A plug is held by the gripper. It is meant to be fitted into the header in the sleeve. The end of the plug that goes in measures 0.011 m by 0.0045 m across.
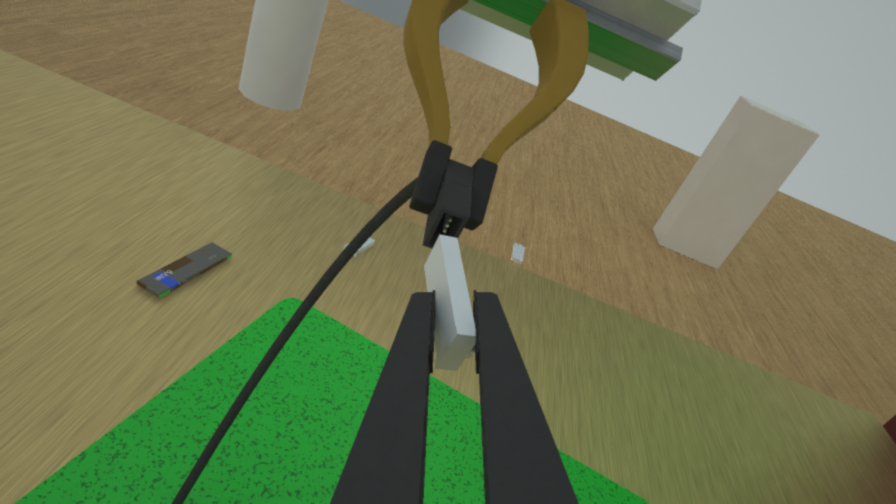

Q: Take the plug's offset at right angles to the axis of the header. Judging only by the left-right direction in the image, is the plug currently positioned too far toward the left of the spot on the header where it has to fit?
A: Yes
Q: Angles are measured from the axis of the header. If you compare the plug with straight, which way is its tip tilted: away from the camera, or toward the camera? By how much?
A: Toward the camera, 4 degrees
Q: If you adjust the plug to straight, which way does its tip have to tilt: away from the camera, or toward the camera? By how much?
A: Away from the camera, 4 degrees
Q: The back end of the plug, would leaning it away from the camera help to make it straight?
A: No
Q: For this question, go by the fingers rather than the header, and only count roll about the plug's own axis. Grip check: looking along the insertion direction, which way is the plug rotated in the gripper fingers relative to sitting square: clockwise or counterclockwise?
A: Clockwise
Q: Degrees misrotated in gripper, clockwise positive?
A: +22°
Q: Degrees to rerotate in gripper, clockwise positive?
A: -22°
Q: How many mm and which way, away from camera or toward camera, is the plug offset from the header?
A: 3.2 mm toward the camera.
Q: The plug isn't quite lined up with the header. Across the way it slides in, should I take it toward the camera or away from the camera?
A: away
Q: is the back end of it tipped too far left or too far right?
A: right
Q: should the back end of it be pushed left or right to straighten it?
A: left
